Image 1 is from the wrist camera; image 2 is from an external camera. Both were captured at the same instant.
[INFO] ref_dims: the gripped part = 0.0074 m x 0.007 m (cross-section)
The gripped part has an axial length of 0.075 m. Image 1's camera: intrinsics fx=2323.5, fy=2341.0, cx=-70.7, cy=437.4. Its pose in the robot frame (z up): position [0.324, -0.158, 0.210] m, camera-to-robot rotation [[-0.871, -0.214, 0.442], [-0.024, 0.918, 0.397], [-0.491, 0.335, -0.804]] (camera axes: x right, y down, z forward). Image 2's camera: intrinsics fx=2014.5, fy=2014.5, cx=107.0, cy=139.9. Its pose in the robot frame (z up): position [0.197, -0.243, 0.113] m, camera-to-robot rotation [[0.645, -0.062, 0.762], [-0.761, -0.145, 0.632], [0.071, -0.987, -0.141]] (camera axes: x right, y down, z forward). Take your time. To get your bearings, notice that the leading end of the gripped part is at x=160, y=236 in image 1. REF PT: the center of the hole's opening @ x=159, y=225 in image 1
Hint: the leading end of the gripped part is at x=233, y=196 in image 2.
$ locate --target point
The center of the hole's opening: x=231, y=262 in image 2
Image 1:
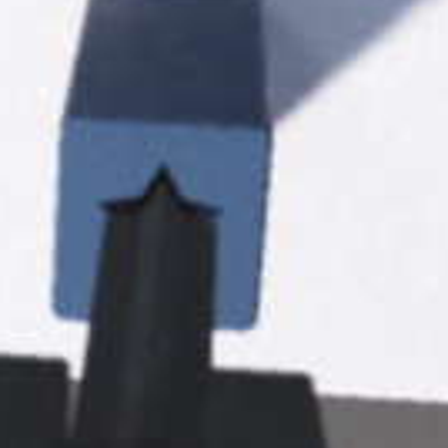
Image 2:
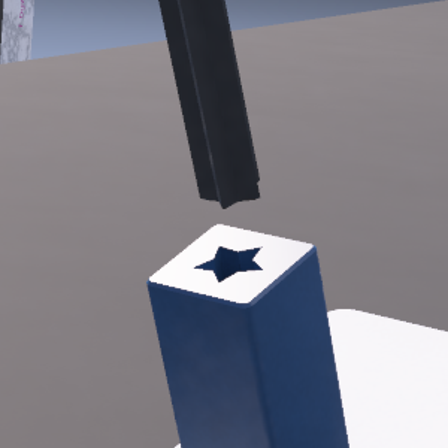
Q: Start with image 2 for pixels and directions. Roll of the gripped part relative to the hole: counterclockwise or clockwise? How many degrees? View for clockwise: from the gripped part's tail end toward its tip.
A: 0°

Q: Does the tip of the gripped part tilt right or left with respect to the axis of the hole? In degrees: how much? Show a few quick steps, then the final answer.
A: Tip at x=233, y=196
20 mm back along its center line: x=201, y=36
If it were straight, that would be at x=204, y=37
The difference has a component of 2.9 px left
At about 9.08 px/mm, that's 2.9 / 9.08 = 0.3 mm
Its tail end leans asin(0.3 / 20) = 1° that way, so its tip points right
Final answer: 1° right

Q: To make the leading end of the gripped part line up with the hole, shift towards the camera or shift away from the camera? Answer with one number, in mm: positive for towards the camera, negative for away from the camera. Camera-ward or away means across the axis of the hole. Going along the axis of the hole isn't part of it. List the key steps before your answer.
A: Image 2: tip at x=233, y=196, hole at x=231, y=262
Image 1: tip at x=160, y=236, hole at x=159, y=225
Let g be the gap along the axis, d the offset away from image 2's camera, and s the offset to the right in image 2
s ≈ 1.7 mm
In image 2 it looks 7.4 mm out along the axis: 0.87 g + 0.49 d = 7.4
In image 1 it looks 0.1 mm across the axis (right is positive): -0.76 d - 0.66 s = 0.1
Solving: g = 9.4 mm, d = -1.6 mm
Final answer: -1.6
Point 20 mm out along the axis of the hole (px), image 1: x=153, y=326
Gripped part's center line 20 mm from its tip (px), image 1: x=149, y=355
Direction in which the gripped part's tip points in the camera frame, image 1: [0.12, -0.42, 0.90]
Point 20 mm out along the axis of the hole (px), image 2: x=202, y=110
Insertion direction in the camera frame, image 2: [0.19, 0.88, 0.43]
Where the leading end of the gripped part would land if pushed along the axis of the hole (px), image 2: x=246, y=266
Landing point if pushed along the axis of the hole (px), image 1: x=163, y=193

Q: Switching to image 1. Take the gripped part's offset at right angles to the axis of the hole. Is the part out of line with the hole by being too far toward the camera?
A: Yes
